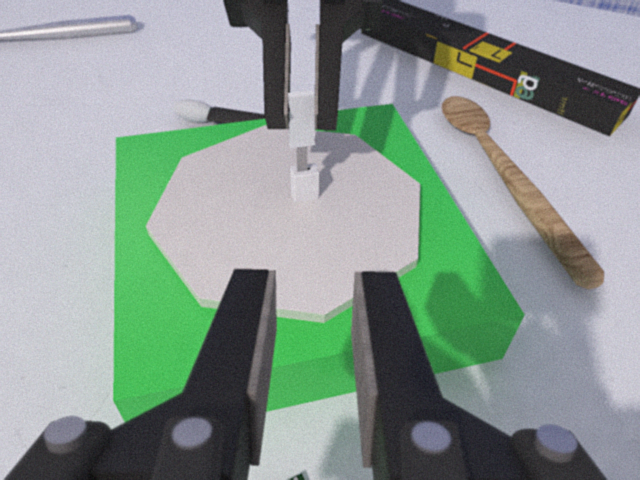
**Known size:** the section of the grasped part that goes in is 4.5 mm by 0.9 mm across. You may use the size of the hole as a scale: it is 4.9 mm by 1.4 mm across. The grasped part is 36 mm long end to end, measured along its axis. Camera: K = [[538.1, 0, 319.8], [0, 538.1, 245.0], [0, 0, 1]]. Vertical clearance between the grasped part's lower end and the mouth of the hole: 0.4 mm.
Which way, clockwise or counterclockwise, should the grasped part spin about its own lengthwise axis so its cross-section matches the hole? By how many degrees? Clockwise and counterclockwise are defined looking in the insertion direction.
Can't tell exactly from this view: probably between 13° clockwise and 22° counterclockwise. I'd look again from closer, or from another side.
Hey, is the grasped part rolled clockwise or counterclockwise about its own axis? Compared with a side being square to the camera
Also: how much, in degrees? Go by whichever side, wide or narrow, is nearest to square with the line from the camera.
Hard to tell from this view: somewhere between 3° clockwise and 32° counterclockwise. A closer look or another angle would help.
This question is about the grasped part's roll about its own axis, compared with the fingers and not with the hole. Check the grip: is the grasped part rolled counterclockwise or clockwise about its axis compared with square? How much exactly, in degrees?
Hard to tell from this view: somewhere between 7° counterclockwise and 42° counterclockwise. A closer look or another angle would help.
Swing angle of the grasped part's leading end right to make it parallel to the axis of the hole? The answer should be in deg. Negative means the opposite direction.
0
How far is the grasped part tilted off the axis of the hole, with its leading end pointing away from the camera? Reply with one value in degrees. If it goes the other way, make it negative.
1
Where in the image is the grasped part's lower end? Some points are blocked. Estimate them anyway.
x=302, y=170
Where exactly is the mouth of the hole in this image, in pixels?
x=304, y=169
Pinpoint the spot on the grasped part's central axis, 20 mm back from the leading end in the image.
x=301, y=130
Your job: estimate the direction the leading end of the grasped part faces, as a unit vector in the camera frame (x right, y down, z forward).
[-0.02, 0.68, 0.73]
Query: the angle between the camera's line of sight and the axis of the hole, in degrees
51
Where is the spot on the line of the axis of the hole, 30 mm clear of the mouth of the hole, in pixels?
x=304, y=106
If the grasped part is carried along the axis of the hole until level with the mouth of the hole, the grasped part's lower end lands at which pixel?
x=302, y=171
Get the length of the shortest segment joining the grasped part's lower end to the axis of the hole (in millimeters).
1.7
